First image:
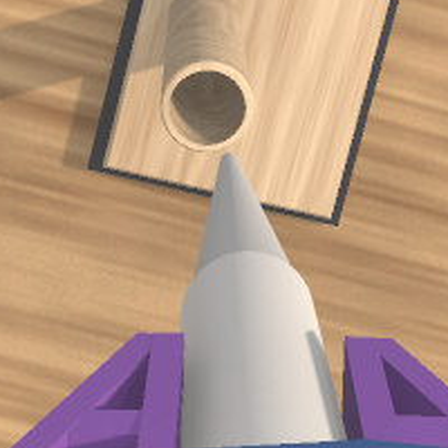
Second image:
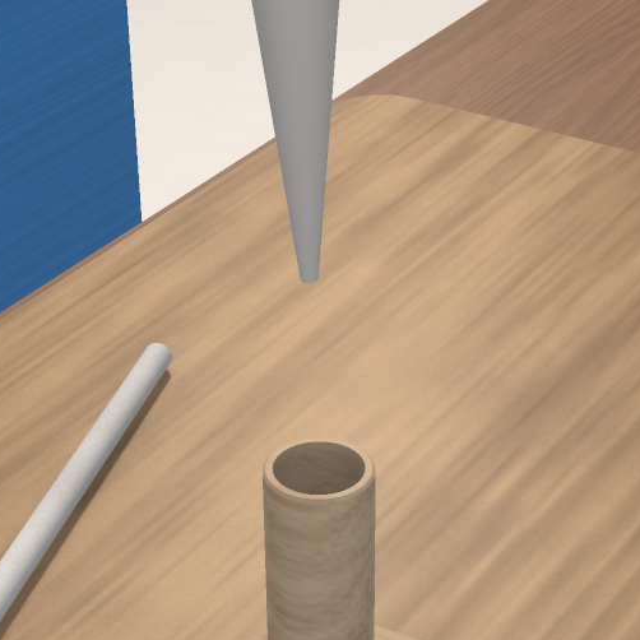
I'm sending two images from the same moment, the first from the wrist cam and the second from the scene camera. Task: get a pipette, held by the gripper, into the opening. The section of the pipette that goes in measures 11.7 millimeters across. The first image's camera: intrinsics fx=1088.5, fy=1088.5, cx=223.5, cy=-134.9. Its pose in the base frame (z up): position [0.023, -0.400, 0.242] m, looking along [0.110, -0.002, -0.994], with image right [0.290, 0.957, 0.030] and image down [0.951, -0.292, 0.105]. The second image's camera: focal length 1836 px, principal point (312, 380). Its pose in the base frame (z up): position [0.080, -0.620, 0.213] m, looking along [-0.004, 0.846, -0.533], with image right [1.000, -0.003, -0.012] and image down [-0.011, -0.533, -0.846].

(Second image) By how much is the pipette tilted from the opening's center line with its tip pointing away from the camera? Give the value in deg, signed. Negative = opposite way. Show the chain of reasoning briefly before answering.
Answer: Tip at (309, 278)
30 mm back along its center line: (298, 60)
If it were straight, that would be at (306, 61)
The difference has a component of 1.6 px away from the camera
At about 3.19 px/mm, that's 1.6 / 3.19 = 0.5 mm
Its back end leans asin(0.5 / 30) = 1° that way, so its tip points towards the camera
Final answer: -1
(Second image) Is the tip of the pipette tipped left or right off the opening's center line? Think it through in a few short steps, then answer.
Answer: Tip at (309, 278)
30 mm back along its center line: (298, 60)
If it were straight, that would be at (306, 61)
The difference has a component of 7.6 px left
At about 8.26 px/mm, that's 7.6 / 8.26 = 0.9 mm
Its back end leans asin(0.9 / 30) = 2° that way, so its tip points right
Final answer: right
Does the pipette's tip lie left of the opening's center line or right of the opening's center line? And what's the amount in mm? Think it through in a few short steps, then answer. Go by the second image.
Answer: Tip at (309, 278), opening at (318, 467)
Gap along the axis ≈ 27.8 mm
Pushed straight in, it lands at (311, 455)
Its miss has a component of 6.9 px left
Scale that way ≈ 7.3 px/mm
Offset = 6.9 / 7.3 = 0.9 mm
Final answer: left, 0.9 mm
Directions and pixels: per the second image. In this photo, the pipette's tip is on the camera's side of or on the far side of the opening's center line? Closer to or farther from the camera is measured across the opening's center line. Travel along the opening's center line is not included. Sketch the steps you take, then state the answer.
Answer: The second image: tip at (309, 278), opening at (318, 467)
The first image: tip at (228, 160), opening at (207, 107)
Let g be the gap along the axis, d the offset away from the second image's camera, and s the offset to the right in the second image
s ≈ -0.9 mm
In the second image it looks 24.5 mm out along the axis: 0.82 g + 0.57 d = 24.5
In the first image it looks 2.6 mm across the axis (right is positive): 0.97 d + 0.25 s = 2.6
Solving: g = 27.9 mm, d = 2.9 mm
Final answer: far side
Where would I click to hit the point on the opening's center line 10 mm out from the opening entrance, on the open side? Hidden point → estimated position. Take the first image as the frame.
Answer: (208, 129)
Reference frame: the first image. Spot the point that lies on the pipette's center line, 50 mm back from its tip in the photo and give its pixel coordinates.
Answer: (250, 345)
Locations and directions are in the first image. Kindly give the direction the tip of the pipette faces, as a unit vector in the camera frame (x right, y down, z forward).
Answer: [-0.04, -0.07, 1.00]
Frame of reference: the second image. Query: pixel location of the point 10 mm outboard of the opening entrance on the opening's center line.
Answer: (318, 406)
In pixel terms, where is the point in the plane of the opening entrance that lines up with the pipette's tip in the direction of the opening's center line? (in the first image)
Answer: (222, 97)
